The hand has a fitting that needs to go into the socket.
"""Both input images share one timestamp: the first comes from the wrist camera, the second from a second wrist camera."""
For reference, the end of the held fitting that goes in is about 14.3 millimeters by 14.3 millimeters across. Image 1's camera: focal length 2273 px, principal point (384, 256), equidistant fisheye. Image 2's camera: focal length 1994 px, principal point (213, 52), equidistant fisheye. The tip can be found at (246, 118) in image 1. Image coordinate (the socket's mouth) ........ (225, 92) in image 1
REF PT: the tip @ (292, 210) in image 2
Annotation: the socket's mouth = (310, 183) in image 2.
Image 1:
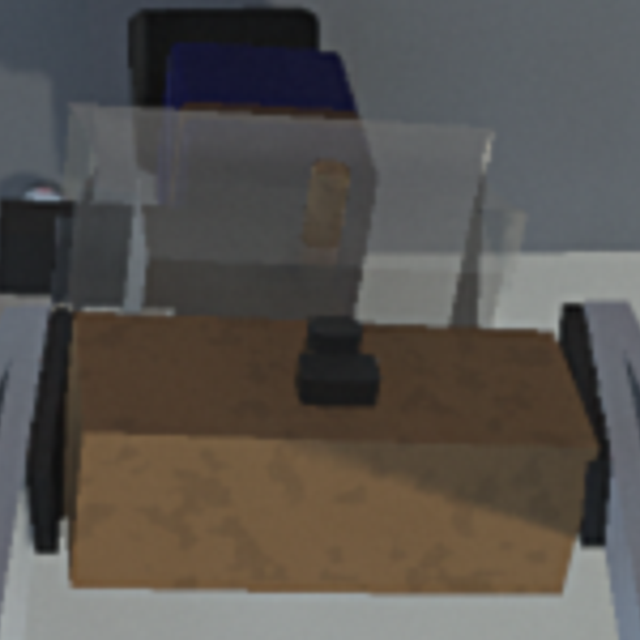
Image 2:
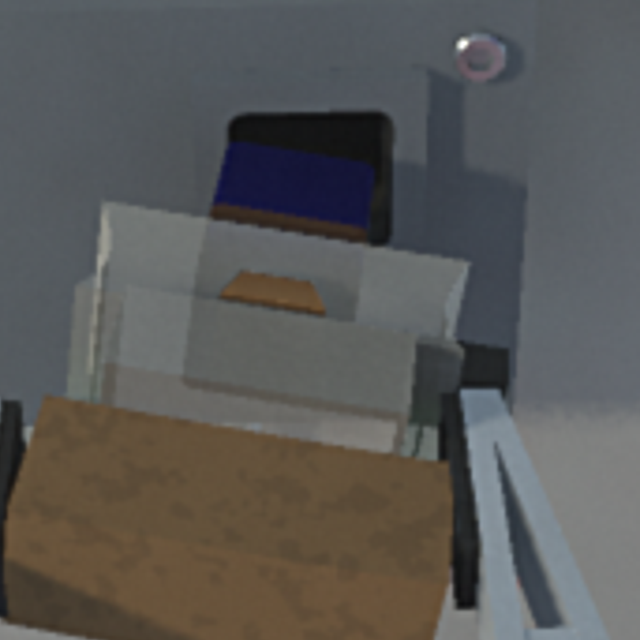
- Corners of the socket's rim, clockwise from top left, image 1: (129, 11), (317, 9), (318, 171), (137, 172)
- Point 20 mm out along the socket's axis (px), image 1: (217, 218)
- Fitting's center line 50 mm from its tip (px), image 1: (326, 486)
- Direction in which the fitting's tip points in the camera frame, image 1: [-0.15, -0.53, 0.84]
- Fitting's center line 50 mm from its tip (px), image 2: (223, 575)
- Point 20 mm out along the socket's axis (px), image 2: (317, 302)
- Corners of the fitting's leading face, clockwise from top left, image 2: (230, 140), (372, 163), (351, 277), (215, 254)
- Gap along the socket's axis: 4.7 mm
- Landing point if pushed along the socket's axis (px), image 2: (291, 184)
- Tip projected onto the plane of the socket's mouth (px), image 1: (247, 91)
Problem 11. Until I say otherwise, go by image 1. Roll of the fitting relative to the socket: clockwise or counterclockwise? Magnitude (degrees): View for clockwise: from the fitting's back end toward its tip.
Clockwise, 8°
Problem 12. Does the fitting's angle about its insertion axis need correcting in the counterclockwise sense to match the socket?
Yes.
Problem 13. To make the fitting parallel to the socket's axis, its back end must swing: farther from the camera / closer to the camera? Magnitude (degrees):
Farther, 2°
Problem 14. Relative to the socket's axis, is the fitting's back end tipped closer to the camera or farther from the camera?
Closer
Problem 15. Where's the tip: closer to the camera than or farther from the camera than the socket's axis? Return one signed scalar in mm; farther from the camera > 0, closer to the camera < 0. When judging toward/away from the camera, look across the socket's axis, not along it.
-0.2
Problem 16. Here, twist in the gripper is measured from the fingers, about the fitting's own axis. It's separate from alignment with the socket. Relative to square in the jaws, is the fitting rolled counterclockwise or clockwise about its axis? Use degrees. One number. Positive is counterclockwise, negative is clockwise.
-8
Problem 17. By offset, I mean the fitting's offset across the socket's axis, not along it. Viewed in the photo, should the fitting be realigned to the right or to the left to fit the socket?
Left
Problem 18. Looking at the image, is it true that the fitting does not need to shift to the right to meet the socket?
Yes
